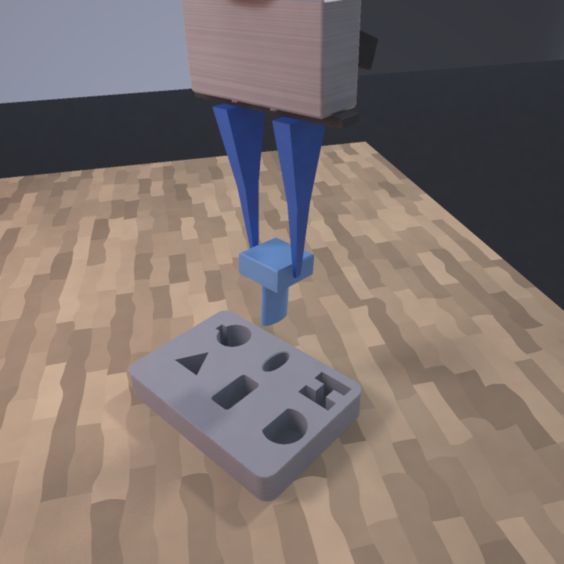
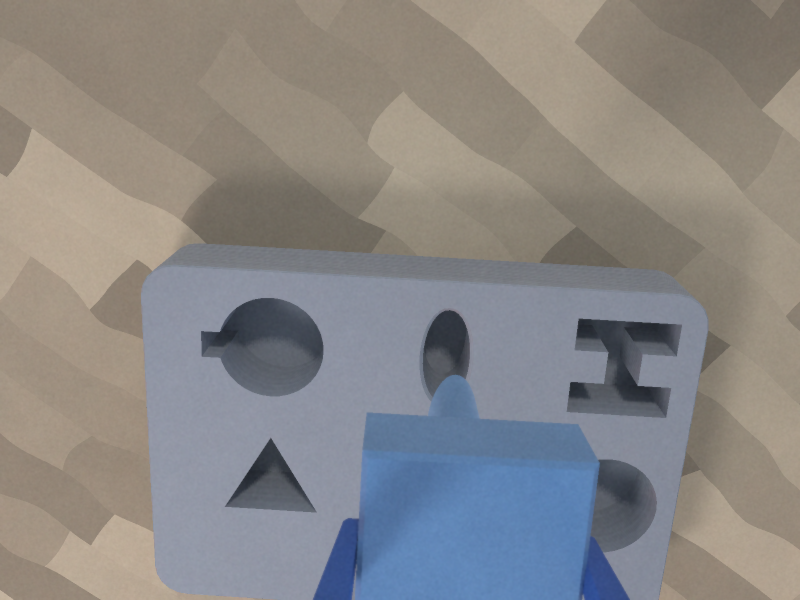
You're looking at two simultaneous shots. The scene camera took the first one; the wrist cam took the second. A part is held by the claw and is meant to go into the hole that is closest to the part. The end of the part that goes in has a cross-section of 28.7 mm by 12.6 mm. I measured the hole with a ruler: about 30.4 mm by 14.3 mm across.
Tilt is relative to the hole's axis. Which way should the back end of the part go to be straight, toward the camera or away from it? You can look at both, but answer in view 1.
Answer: Toward the camera, by 2°.

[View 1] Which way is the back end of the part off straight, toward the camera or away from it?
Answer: Away from the camera, by 2°.

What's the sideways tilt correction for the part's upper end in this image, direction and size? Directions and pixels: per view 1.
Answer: Left, 4°

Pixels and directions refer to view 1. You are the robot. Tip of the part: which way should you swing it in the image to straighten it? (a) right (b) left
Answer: a
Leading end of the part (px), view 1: [274, 319]
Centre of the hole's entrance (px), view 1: [276, 361]
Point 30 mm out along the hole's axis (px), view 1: [274, 333]
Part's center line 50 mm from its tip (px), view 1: [276, 265]
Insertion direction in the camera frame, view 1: [0.03, 0.84, 0.54]
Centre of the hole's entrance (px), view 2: [446, 358]
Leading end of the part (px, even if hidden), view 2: [451, 427]
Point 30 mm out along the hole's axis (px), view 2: [449, 401]
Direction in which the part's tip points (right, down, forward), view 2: [0.00, -0.24, 0.97]
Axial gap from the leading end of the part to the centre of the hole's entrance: 45.4 mm
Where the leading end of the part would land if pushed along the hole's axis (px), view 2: [446, 358]
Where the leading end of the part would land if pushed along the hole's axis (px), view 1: [276, 361]

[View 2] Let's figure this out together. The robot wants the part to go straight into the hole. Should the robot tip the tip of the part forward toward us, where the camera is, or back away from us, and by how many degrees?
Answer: Forward toward us, 4 degrees.
